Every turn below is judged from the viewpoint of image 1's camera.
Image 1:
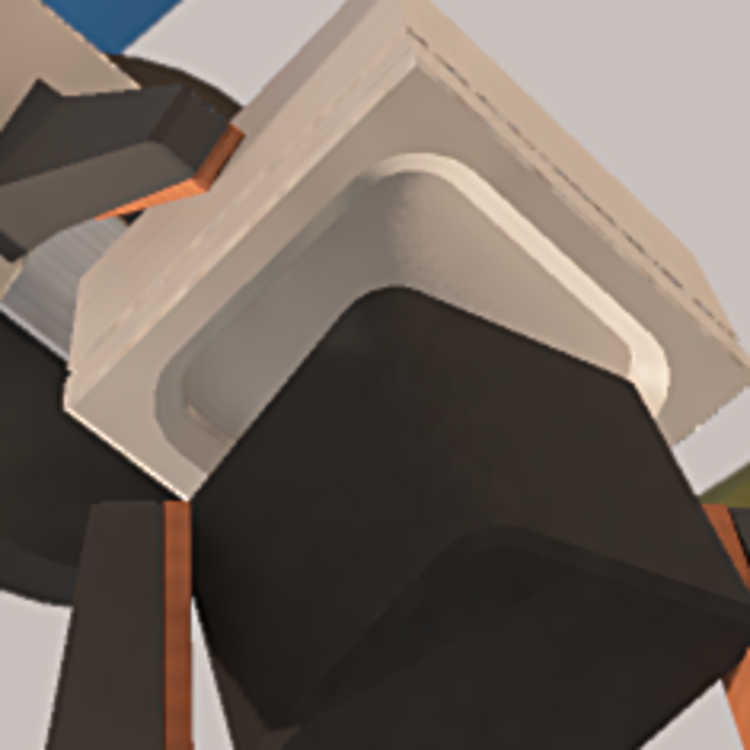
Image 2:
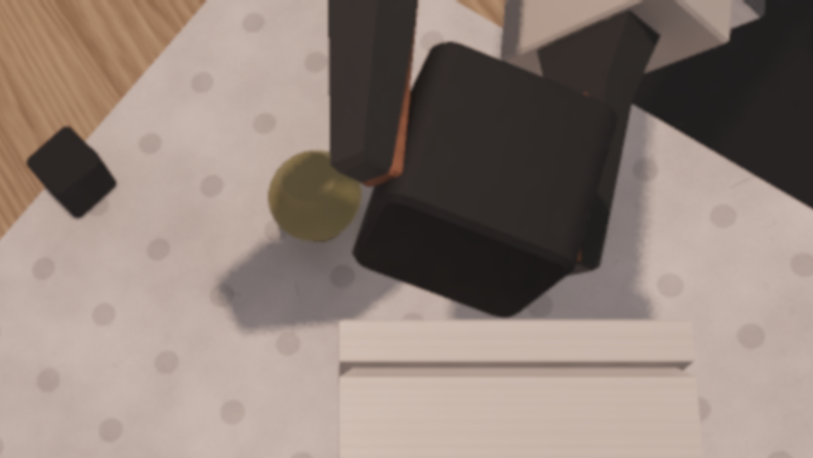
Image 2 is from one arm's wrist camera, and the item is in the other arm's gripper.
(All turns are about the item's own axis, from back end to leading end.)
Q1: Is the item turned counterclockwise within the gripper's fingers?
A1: no
